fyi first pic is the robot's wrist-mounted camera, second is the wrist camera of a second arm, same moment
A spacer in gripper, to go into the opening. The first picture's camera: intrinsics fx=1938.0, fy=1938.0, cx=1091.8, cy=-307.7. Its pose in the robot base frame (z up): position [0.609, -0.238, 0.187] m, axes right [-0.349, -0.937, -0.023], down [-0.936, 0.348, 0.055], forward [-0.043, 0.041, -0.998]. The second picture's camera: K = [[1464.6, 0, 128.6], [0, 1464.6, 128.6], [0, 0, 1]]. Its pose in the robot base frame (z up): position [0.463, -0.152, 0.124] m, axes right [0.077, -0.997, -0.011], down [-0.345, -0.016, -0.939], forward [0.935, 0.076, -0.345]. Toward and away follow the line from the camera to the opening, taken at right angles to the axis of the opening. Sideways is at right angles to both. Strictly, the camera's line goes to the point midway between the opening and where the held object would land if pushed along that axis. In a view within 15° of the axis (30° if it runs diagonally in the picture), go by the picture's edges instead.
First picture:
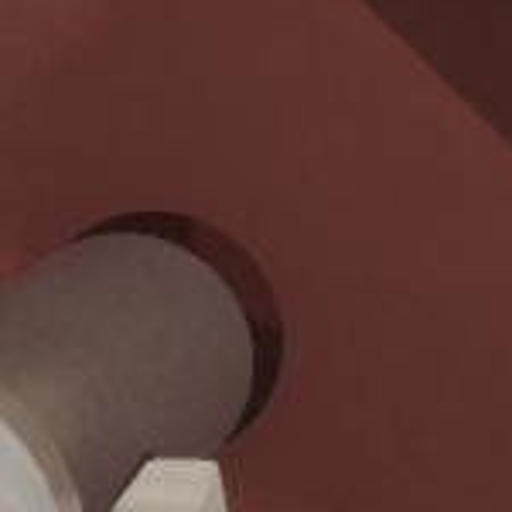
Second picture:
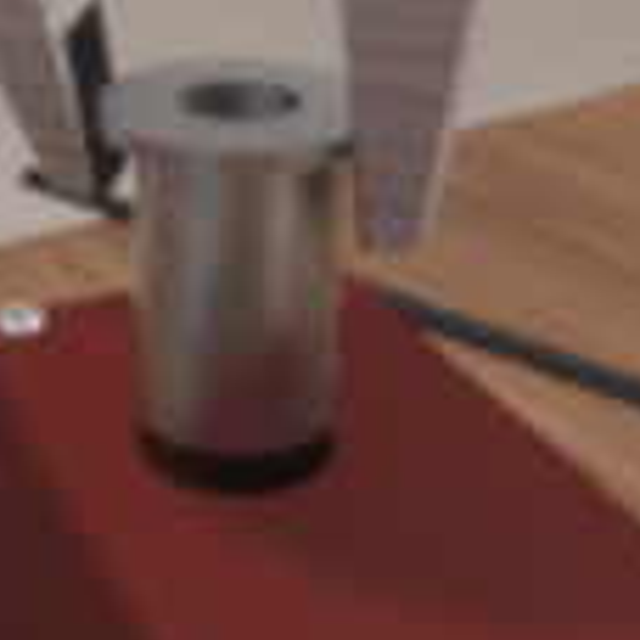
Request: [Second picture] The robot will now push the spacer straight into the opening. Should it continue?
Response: Yes. It's lined up and straight, so guide it straight in.
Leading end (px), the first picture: (126, 359)
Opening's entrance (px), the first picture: (156, 336)
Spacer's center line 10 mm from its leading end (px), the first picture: (47, 419)
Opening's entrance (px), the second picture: (234, 438)
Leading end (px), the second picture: (235, 399)
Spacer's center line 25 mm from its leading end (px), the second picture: (239, 148)
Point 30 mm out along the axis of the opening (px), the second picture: (239, 139)
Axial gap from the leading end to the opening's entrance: 4.2 mm
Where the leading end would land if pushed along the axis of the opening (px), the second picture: (234, 438)
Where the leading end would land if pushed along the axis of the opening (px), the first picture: (156, 336)
